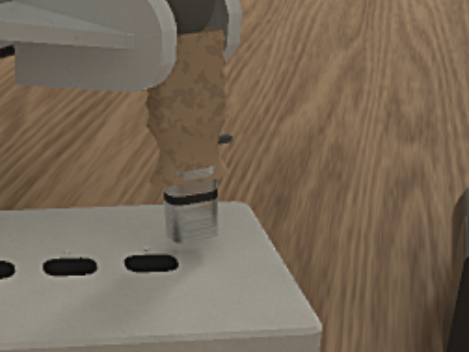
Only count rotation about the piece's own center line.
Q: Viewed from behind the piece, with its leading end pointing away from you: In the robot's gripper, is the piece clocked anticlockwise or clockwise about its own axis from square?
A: Clockwise
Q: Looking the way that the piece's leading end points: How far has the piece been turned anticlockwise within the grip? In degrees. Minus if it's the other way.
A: -26
